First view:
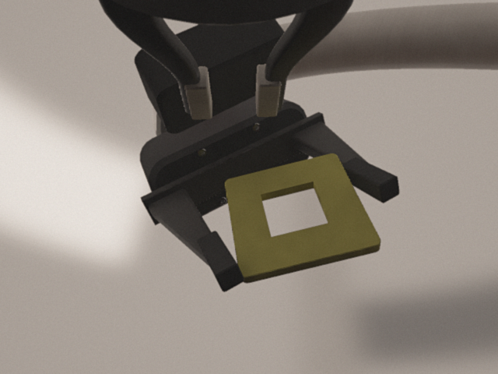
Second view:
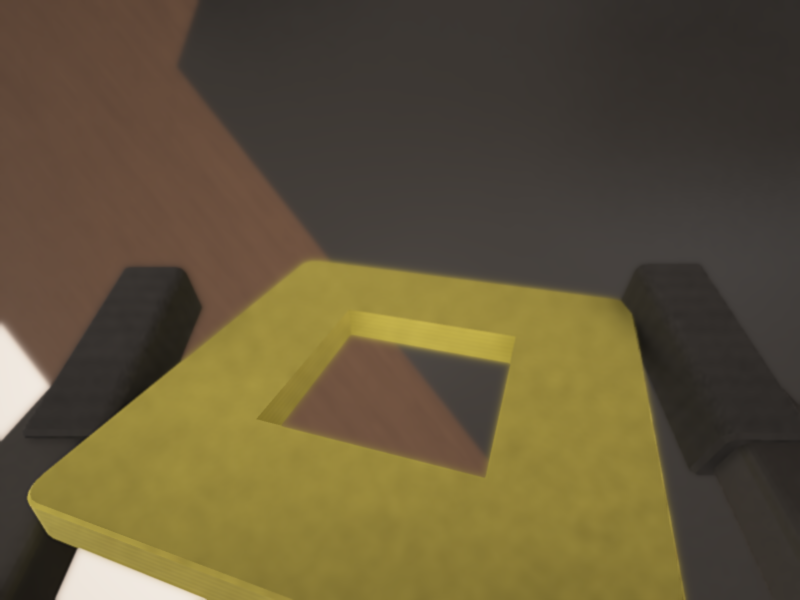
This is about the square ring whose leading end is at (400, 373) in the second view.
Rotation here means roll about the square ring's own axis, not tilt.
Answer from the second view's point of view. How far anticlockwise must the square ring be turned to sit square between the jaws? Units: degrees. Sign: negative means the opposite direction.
+17.8

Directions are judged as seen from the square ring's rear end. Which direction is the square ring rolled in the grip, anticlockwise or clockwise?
Anticlockwise

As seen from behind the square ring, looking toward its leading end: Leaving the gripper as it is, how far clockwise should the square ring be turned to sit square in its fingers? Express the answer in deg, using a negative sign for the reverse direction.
+17.8
